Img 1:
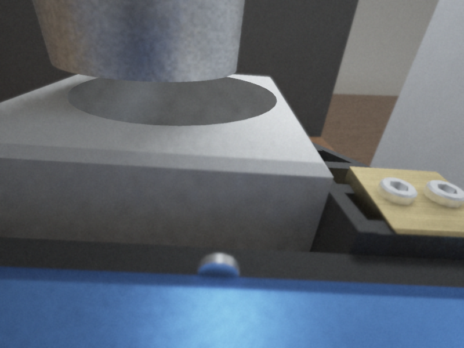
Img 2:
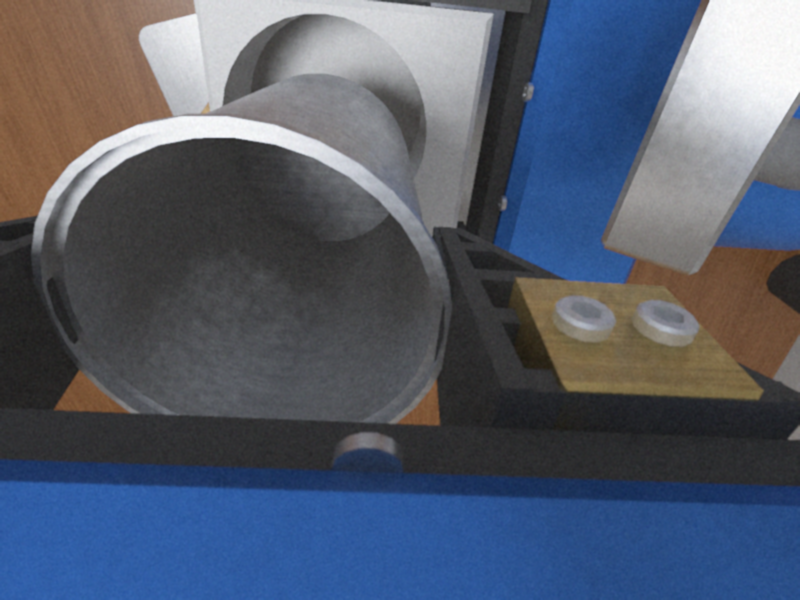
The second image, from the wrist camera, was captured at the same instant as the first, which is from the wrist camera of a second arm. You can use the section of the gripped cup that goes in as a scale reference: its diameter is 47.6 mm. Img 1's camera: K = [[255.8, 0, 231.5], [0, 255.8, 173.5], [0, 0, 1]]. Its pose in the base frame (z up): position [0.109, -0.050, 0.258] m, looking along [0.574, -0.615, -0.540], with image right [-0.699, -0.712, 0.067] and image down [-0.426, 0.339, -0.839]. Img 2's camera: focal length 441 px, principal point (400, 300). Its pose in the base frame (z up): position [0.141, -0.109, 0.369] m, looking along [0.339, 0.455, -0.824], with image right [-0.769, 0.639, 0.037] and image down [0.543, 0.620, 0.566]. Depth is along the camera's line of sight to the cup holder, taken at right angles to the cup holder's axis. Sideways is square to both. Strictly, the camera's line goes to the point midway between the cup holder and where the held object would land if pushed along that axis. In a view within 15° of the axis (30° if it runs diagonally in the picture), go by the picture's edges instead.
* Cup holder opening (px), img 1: (179, 90)
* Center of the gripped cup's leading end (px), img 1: (151, 62)
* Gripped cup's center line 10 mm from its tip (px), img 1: (148, 21)
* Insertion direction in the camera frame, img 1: [-0.07, 0.85, 0.52]
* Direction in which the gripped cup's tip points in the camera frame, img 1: [-0.08, 0.85, 0.52]
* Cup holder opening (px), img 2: (325, 133)
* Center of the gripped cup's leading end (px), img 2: (324, 166)
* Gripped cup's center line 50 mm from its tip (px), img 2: (289, 245)
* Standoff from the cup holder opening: 7.2 mm
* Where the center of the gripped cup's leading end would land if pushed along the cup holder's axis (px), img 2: (327, 159)
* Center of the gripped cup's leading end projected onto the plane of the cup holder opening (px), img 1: (154, 88)
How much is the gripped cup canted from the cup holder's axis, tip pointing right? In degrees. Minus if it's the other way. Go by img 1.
-1
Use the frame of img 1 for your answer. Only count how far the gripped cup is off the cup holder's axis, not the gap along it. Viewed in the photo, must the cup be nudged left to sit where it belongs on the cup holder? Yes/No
No
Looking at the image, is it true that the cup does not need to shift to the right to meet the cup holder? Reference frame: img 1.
No
